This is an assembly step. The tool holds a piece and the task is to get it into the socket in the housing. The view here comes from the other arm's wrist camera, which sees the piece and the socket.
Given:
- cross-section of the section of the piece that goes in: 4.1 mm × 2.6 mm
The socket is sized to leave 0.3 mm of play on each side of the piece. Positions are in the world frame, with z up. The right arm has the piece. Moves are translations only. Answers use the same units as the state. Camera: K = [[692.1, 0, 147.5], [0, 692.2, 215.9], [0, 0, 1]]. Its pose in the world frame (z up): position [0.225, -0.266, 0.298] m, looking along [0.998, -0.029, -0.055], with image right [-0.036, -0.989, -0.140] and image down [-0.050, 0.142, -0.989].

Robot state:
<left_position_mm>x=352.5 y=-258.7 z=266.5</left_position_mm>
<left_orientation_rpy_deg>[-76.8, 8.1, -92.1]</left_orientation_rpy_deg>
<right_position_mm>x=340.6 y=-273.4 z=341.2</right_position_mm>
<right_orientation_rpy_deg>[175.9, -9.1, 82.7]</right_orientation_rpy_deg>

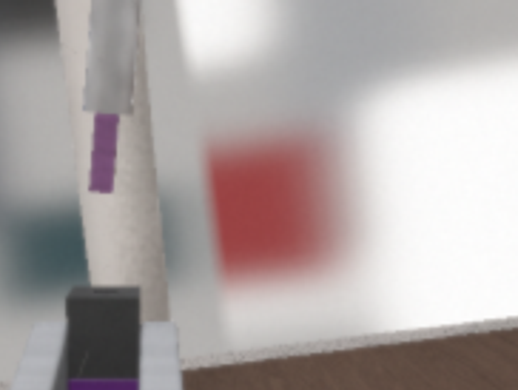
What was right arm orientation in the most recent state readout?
[175.9, -9.1, 82.7]
